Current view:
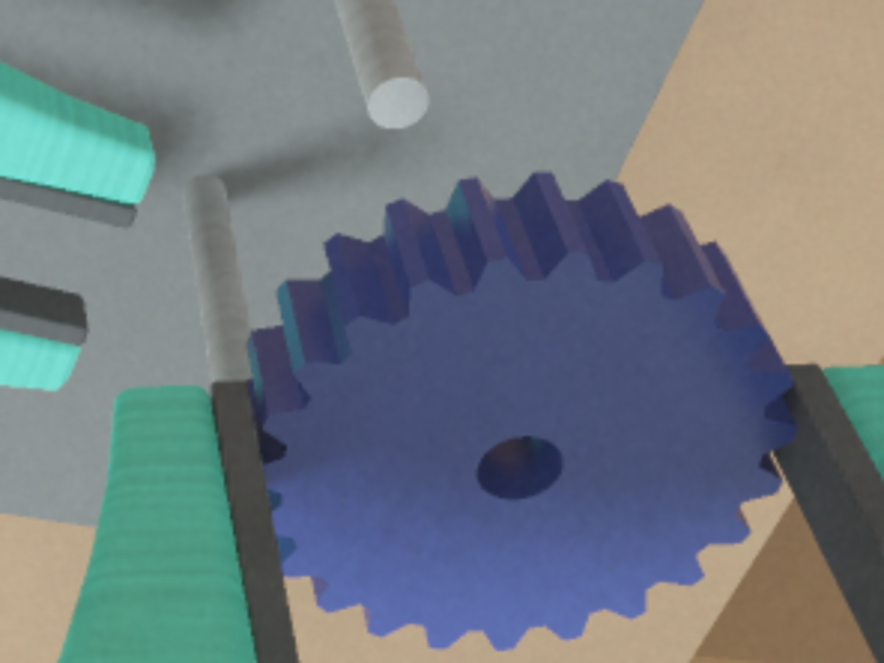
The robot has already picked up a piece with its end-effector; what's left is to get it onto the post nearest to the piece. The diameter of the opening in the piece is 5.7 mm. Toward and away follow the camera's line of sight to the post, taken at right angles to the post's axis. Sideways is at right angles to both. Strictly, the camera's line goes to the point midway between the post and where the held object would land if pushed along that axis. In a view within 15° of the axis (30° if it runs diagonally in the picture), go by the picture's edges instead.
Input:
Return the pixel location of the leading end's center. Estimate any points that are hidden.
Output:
(490, 382)
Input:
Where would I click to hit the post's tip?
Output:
(398, 103)
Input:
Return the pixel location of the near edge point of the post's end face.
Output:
(390, 79)
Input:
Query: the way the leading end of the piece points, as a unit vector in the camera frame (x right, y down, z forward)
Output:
[0.01, -0.60, 0.80]
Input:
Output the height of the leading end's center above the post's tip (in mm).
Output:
36.6 mm
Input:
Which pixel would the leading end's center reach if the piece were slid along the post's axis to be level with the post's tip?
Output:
(398, 103)
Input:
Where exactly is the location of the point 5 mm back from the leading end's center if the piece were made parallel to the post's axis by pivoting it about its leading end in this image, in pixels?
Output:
(506, 429)
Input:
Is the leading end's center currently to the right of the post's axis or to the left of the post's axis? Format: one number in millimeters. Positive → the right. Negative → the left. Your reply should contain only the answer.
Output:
0.0
